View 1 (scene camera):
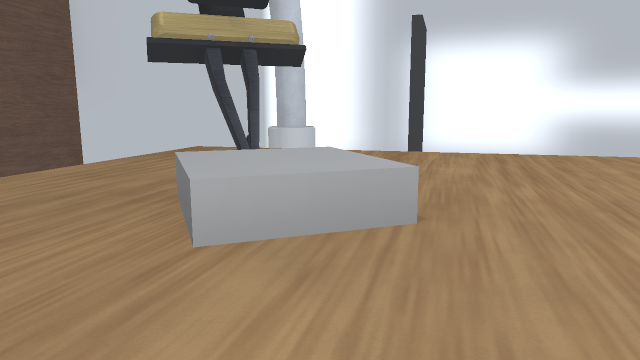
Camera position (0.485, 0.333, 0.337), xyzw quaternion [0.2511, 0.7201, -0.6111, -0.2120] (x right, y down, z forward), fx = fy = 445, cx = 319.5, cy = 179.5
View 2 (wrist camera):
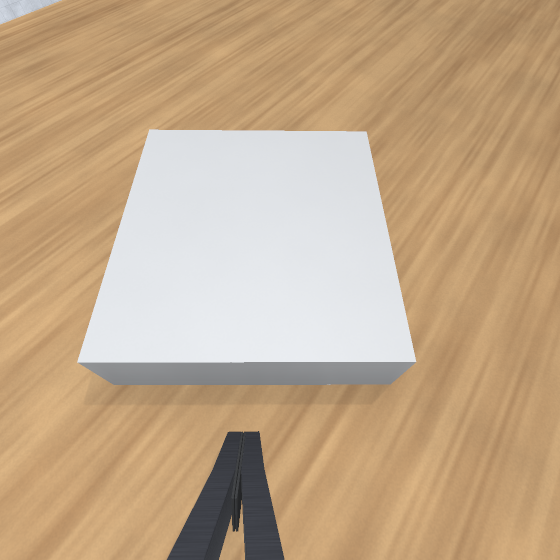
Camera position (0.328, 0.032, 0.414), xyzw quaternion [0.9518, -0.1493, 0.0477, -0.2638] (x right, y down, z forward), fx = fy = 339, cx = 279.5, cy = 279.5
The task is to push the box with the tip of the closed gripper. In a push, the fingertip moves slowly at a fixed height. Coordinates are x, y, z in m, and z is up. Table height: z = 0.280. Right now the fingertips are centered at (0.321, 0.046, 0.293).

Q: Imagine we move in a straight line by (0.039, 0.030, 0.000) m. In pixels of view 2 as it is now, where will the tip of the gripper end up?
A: (321, 329)

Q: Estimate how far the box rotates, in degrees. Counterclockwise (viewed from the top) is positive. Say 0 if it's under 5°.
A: 14

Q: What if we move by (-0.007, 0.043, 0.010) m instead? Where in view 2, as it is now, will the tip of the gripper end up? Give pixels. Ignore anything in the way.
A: (192, 322)

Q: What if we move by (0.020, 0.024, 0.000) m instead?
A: (279, 358)

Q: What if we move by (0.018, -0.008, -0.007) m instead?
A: (303, 455)
